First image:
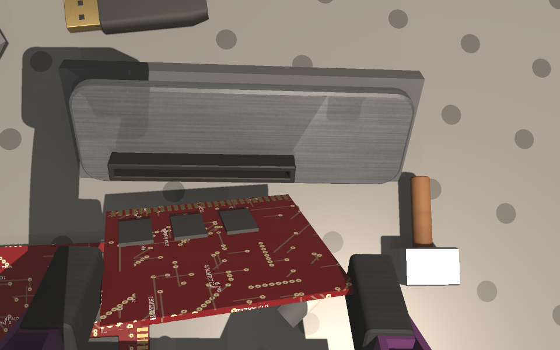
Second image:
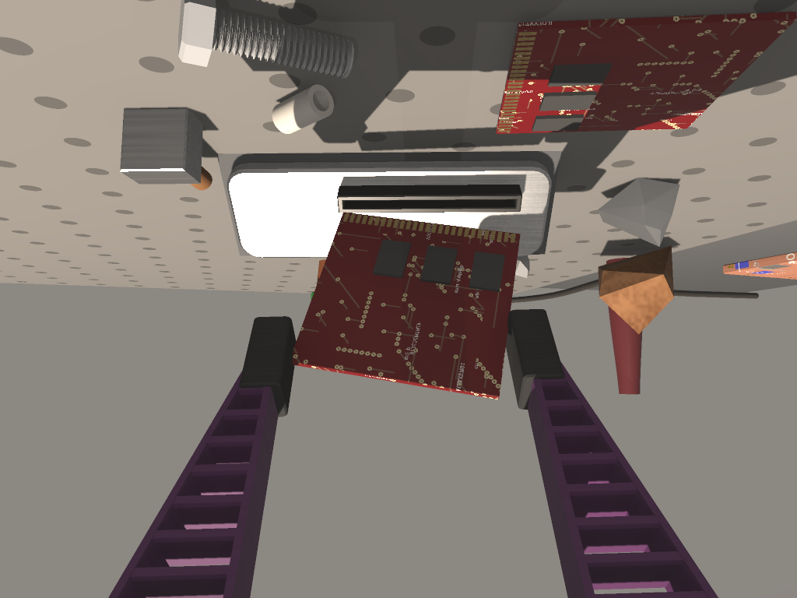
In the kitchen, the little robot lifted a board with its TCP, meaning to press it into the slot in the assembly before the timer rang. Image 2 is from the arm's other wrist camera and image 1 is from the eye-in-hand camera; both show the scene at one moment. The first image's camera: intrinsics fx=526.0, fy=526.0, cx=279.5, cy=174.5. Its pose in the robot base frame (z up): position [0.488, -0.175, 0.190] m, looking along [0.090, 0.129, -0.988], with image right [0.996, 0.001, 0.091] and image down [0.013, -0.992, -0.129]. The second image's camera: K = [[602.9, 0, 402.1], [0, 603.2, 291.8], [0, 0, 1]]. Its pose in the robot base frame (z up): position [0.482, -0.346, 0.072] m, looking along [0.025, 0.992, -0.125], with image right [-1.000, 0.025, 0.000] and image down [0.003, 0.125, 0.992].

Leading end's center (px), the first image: (201, 204)
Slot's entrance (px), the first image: (203, 174)
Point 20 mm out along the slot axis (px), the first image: (199, 214)
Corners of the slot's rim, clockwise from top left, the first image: (113, 169), (290, 171), (289, 178), (114, 176)
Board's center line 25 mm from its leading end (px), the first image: (214, 243)
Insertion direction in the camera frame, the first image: [-0.06, -0.59, 0.80]
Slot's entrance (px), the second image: (429, 204)
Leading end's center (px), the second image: (429, 224)
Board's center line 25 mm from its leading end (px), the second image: (414, 288)
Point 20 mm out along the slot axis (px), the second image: (430, 238)
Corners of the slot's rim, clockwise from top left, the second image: (342, 201), (516, 199), (515, 207), (343, 208)
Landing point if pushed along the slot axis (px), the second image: (429, 201)
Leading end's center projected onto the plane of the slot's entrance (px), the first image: (203, 177)
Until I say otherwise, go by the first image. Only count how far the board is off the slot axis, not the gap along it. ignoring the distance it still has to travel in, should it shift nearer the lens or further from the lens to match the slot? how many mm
nearer the lens, 1.3 mm
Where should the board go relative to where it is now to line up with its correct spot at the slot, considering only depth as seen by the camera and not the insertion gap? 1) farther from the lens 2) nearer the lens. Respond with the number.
2
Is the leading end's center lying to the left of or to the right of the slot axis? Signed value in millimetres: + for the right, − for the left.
0.2
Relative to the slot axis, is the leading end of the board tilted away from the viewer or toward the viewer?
Away
